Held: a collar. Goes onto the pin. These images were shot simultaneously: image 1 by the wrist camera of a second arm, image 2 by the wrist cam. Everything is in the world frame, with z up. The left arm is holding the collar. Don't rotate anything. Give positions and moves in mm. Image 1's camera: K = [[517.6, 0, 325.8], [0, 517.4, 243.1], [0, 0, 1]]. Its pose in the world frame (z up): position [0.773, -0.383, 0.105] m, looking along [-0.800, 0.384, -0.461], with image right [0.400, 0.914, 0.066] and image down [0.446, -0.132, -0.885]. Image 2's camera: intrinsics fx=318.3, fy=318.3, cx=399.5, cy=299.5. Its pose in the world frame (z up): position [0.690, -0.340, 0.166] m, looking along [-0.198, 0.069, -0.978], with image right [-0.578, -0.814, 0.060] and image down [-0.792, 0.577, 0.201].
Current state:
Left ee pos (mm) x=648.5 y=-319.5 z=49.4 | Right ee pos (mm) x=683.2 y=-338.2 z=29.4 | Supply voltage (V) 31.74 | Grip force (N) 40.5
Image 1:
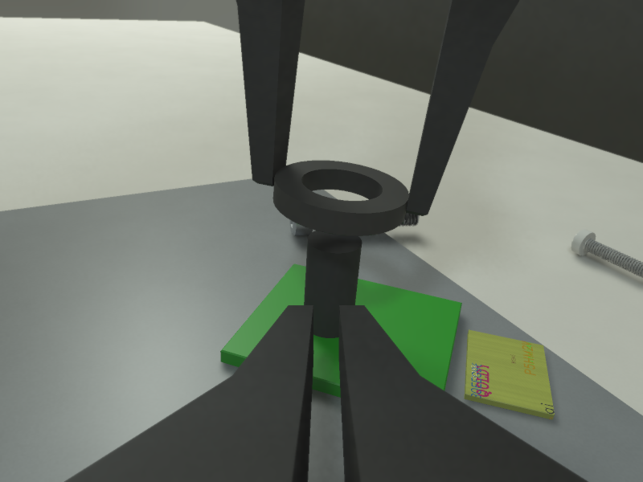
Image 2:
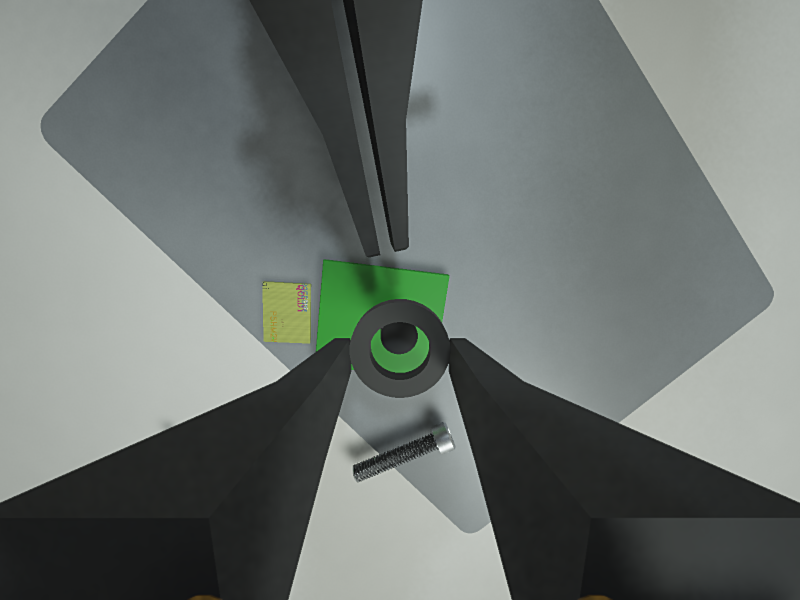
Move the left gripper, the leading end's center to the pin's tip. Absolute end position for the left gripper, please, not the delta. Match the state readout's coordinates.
x=648.3 y=-319.8 z=38.1
